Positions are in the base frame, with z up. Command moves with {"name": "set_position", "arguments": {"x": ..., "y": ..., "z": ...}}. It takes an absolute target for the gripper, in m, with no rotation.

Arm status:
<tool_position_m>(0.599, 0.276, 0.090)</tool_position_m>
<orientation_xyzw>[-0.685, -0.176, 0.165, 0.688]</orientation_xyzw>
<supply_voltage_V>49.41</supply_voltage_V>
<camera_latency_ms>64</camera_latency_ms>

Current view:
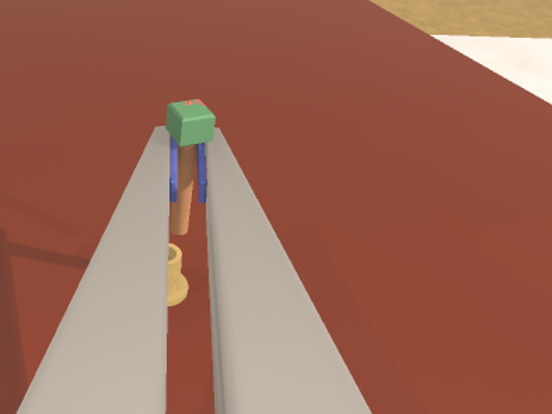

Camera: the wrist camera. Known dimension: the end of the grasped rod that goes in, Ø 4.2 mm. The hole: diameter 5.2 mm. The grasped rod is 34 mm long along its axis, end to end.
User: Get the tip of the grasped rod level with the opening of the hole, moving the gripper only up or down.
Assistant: {"name": "set_position", "arguments": {"x": 0.599, "y": 0.276, "z": 0.085}}
